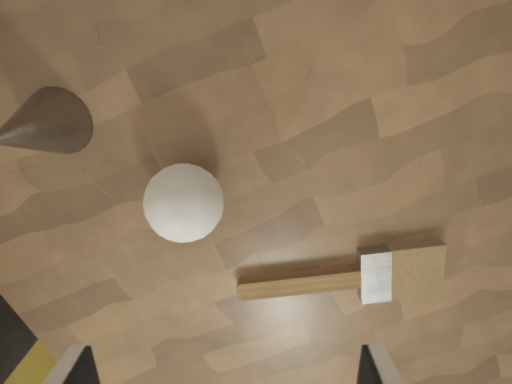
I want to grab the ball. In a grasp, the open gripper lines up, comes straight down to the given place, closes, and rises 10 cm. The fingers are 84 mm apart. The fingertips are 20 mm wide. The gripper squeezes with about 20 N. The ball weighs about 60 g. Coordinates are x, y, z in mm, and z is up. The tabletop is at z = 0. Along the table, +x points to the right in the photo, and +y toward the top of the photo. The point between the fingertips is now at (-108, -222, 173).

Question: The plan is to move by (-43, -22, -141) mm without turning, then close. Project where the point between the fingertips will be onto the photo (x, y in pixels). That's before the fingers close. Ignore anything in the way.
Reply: (186, 226)

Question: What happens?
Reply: It's held firmly, and lifts cleanly.
